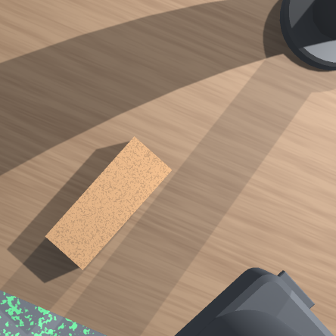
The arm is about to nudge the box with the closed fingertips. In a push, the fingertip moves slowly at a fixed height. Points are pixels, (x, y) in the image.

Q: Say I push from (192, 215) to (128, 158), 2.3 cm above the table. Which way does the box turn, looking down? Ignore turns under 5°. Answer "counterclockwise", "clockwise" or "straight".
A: counterclockwise
